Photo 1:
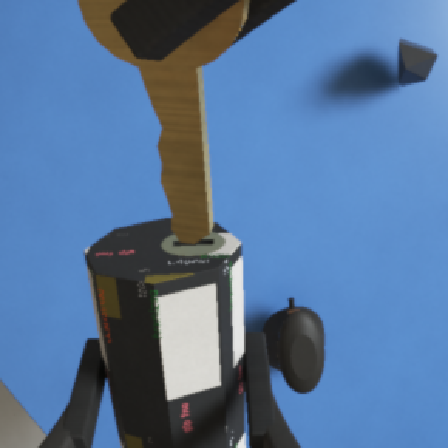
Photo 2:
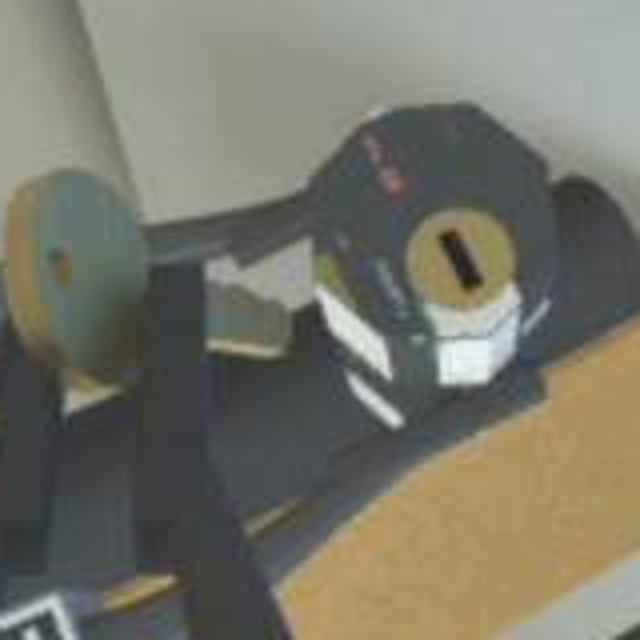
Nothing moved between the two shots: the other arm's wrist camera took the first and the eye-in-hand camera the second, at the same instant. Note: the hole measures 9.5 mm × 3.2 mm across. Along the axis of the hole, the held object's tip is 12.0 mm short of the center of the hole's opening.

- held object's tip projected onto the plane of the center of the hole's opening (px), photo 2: [293, 344]
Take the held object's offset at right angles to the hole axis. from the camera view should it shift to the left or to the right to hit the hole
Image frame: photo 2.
to the right
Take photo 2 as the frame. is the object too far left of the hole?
yes
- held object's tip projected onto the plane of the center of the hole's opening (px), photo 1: [193, 296]
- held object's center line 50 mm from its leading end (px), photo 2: [56, 275]
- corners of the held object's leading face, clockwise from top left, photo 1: [183, 232], [197, 234], [193, 244], [179, 241]
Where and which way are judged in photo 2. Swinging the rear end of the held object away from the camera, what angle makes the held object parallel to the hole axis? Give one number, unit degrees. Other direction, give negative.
4.8
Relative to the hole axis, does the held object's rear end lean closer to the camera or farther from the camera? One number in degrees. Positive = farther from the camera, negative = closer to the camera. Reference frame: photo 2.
-4.8
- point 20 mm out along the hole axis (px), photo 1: [187, 159]
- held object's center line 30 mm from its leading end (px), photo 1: [171, 89]
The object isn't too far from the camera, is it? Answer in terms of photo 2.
No, it isn't.
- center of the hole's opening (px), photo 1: [193, 242]
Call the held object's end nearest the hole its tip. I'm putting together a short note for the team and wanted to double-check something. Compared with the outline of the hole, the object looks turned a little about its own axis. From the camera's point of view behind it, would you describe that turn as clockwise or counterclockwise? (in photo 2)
Clockwise
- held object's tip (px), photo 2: [282, 322]
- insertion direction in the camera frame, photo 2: [0.19, 0.38, 0.90]
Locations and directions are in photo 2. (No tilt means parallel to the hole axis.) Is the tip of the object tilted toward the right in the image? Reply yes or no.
yes
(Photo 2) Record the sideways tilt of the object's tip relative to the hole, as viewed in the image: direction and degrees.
Right, 20.6°
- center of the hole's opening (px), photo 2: [460, 260]
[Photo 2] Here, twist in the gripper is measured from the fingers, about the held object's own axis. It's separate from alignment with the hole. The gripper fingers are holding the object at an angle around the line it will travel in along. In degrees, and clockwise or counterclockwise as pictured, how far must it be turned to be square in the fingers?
7.8 degrees, clockwise
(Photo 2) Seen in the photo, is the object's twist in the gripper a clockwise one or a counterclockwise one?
It's a counterclockwise twist.
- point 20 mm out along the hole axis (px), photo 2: [459, 212]
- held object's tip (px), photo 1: [188, 238]
